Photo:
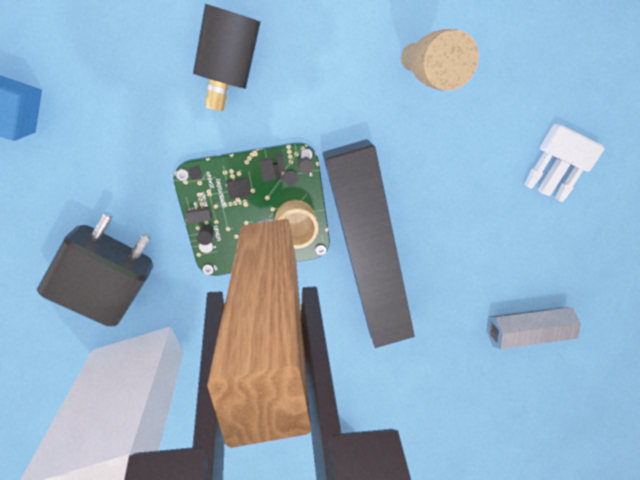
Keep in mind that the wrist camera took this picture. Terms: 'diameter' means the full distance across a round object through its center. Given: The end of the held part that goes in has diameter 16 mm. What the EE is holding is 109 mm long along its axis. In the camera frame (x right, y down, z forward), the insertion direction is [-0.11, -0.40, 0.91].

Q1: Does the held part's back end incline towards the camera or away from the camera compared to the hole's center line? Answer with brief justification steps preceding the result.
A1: If it were straight, the held part would be seen about 23° from end-on
It's seen about 21° from end-on
Its back end leans 23 - 21 = 2° towards the camera, so its tip points away from the camera
Answer: towards
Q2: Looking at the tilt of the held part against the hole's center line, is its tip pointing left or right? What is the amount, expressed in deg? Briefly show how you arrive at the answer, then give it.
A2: Tip at (269, 234)
50 mm back along its center line: (267, 286)
If it were straight, that would be at (271, 289)
The difference has a component of 4.0 px left
At about 2.87 px/mm, that's 4.0 / 2.87 = 1.4 mm
Its back end leans asin(1.4 / 50) = 2° that way, so its tip points right
Answer: right, 2 degrees
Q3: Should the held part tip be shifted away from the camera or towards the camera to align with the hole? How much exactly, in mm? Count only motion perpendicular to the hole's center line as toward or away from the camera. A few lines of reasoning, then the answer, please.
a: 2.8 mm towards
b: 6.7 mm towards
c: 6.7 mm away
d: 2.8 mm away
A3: Tip at (269, 234), hole at (297, 229)
Gap along the axis ≈ 8.9 mm
Pushed straight in, it lands at (269, 226)
Its miss has a component of 5.5 px towards the camera
Scale that way ≈ 1.96 px/mm
Offset = 5.5 / 1.96 = 2.8 mm
Answer: d
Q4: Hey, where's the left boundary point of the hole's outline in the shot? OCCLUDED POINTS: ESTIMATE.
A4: (279, 231)
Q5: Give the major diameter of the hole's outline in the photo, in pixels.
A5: 36 px
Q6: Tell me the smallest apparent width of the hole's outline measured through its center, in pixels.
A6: 33 px
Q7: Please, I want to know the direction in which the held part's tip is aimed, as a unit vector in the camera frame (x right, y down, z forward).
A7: [-0.08, -0.38, 0.92]
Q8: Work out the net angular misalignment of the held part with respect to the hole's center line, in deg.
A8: 2 degrees
